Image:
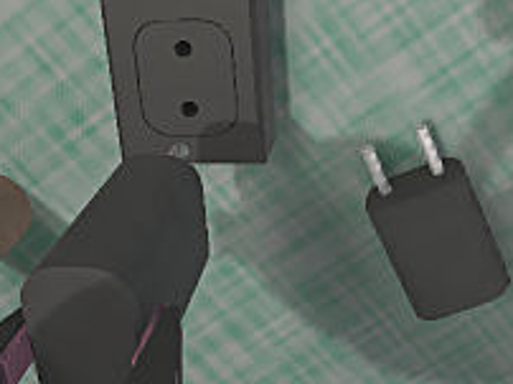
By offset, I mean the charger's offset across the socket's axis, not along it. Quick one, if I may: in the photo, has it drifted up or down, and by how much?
Down, 22 mm

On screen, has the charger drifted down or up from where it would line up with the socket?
Down

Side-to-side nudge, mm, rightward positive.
-3 mm

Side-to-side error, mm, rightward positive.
3 mm

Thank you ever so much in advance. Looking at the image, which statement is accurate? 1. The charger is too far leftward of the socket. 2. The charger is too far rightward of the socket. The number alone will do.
2

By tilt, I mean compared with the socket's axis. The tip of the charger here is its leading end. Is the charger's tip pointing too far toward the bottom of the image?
No

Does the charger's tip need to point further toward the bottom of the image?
Yes

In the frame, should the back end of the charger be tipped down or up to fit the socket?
up

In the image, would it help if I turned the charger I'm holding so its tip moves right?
No

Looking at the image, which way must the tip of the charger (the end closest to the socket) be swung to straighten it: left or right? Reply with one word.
left
